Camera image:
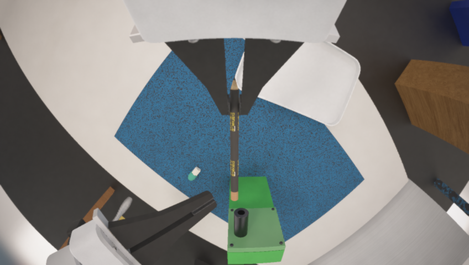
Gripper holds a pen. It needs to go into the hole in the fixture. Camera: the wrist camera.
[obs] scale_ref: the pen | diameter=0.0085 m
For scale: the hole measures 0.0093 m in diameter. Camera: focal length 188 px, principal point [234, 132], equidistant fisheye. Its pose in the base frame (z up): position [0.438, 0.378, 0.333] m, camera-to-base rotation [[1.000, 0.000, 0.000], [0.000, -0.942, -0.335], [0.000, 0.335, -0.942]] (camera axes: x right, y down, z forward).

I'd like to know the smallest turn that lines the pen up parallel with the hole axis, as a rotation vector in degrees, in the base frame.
[0, 0, 0]

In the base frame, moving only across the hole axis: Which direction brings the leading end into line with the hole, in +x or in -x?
+x

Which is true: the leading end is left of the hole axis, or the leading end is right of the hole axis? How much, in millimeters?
8.5 mm left

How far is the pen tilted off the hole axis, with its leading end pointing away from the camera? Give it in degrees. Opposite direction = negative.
0.0

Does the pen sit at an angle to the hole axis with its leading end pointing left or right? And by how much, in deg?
0.0°

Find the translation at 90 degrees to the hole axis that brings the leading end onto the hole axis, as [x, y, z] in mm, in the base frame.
[8.5, 0.0, -0.5]
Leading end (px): [234, 199]
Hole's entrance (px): [241, 212]
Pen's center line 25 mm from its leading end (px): [234, 182]
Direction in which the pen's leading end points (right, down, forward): [0.00, 0.94, 0.33]
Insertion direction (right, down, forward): [0.00, 0.94, 0.33]
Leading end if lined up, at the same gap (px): [241, 198]
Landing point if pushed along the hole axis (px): [234, 212]
